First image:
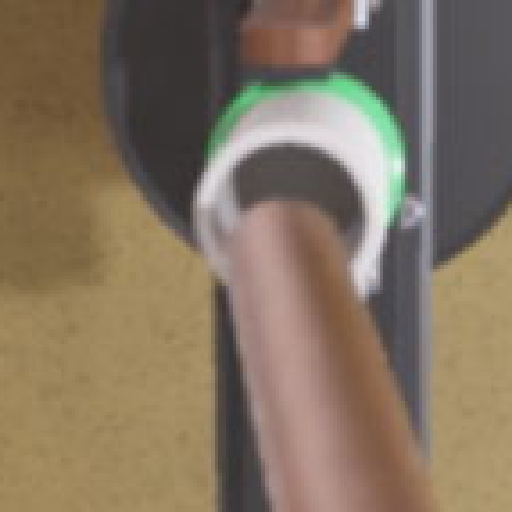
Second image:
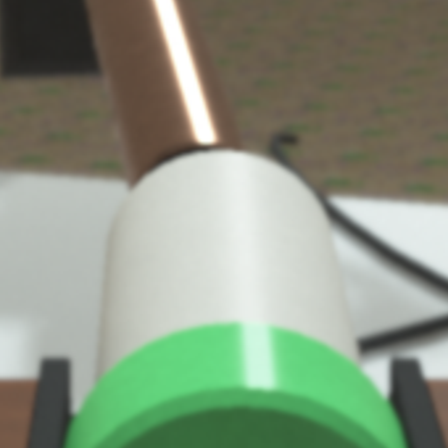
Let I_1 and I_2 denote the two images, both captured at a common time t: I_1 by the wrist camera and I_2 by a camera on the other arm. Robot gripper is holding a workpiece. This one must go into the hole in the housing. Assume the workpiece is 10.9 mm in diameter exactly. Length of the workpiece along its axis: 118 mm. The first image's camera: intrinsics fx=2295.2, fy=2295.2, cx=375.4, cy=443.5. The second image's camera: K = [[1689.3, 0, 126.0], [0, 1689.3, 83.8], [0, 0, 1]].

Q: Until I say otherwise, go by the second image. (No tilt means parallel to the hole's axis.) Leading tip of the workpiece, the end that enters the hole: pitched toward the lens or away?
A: Away
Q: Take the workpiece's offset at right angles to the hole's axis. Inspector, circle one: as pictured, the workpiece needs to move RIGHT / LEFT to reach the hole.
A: Right
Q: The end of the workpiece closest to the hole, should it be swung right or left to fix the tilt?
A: It should be swung left.
